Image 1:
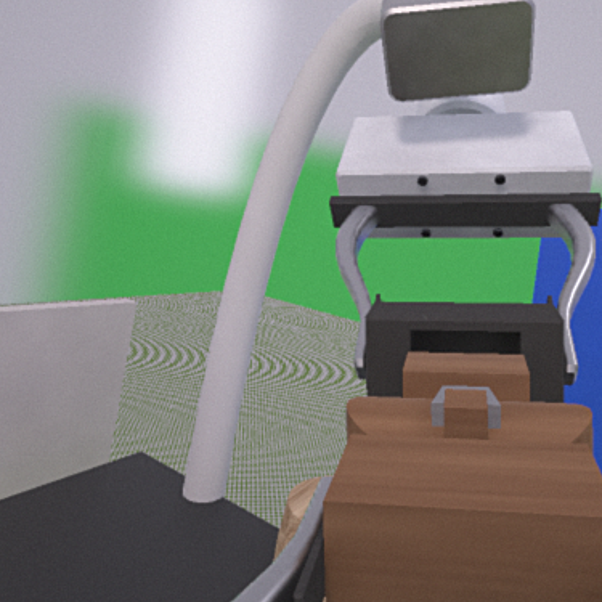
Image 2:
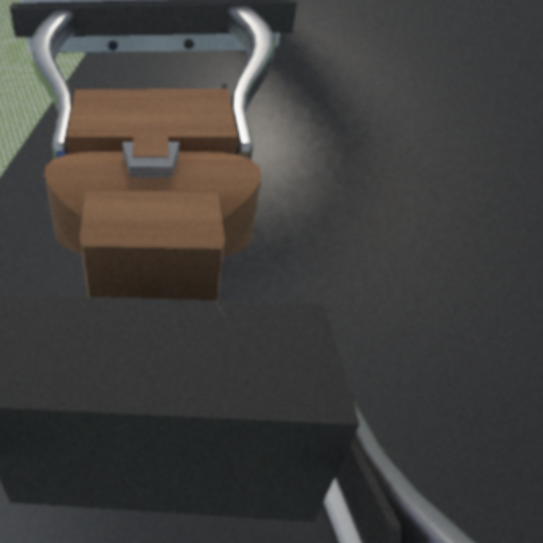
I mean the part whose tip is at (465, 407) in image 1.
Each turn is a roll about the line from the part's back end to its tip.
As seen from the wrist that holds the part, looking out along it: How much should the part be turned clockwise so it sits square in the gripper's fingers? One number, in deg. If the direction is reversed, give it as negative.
0
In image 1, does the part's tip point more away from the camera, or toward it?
Away
